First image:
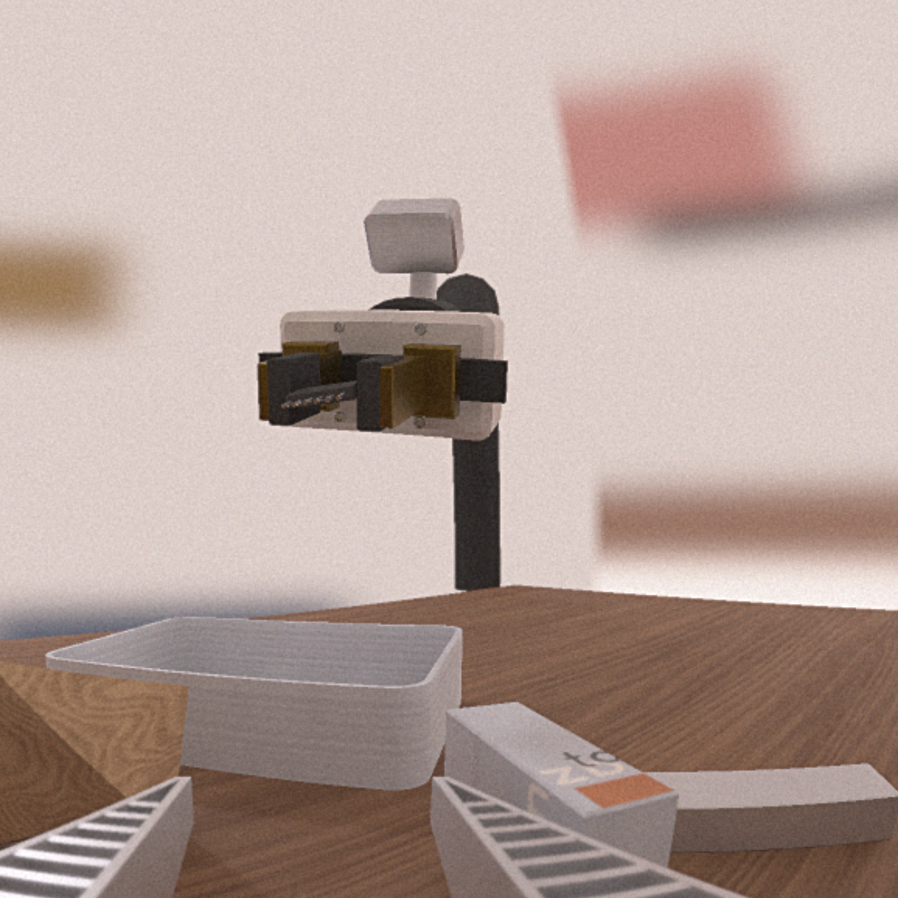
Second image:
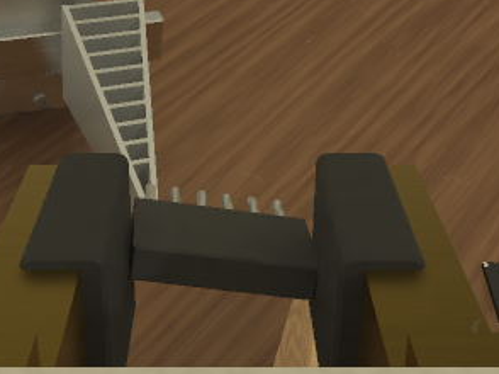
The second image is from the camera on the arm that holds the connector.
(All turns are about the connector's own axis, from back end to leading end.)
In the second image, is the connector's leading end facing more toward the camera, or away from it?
away
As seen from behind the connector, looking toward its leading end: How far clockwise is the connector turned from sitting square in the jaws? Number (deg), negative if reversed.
+10
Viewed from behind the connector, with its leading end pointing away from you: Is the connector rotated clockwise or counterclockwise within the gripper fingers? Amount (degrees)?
clockwise, 10 degrees
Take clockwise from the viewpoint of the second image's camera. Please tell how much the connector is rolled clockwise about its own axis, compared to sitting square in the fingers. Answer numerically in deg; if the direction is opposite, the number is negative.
+10
